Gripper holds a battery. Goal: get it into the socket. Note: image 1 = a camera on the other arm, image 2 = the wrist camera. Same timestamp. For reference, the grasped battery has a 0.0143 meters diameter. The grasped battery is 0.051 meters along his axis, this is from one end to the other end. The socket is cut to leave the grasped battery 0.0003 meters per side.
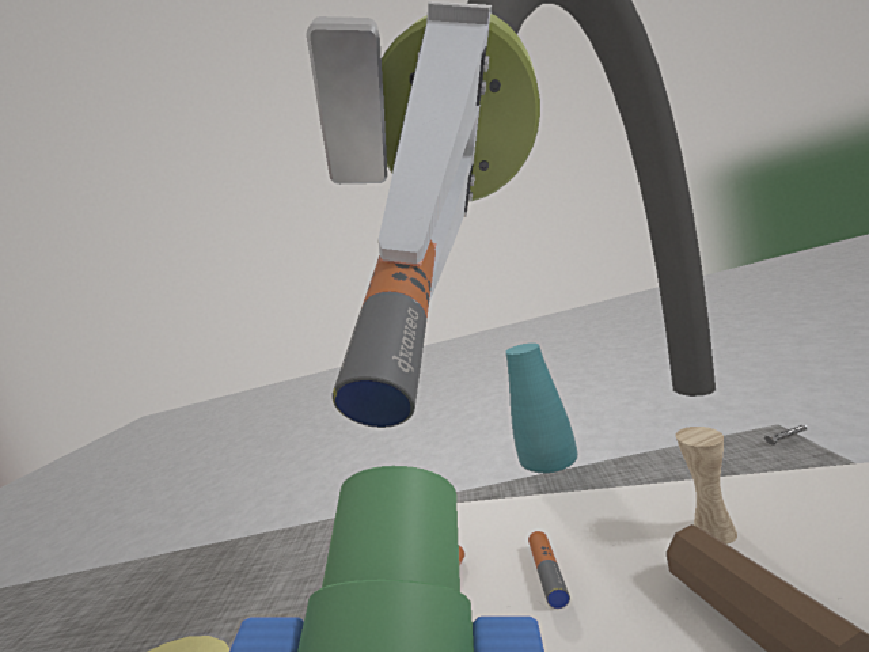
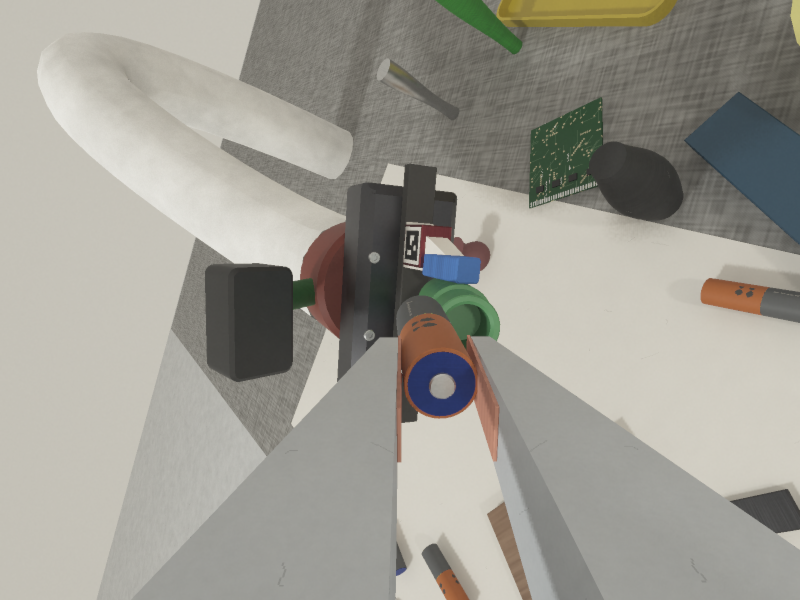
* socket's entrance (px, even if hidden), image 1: [398, 492]
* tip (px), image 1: [373, 405]
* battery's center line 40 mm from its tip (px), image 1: [404, 272]
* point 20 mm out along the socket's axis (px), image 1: [405, 402]
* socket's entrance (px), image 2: [467, 328]
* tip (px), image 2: [420, 318]
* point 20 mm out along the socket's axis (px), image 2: [481, 342]
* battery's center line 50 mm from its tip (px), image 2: [441, 384]
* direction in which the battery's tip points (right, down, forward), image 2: [-0.04, -0.21, 0.98]
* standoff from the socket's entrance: 7.9 mm
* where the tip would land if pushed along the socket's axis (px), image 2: [418, 314]
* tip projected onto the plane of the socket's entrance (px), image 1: [366, 447]

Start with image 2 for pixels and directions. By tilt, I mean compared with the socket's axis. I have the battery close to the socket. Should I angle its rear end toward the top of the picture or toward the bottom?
Top

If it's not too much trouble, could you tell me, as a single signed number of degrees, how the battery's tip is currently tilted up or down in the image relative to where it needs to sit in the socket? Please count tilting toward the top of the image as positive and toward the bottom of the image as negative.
+4°

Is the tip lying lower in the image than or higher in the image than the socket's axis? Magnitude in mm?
higher, 4.5 mm

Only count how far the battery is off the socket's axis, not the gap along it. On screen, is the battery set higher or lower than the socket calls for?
higher

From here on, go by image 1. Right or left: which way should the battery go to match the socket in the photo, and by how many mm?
Right, 6.1 mm

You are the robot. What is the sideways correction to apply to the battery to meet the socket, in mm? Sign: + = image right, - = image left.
+6.1 mm
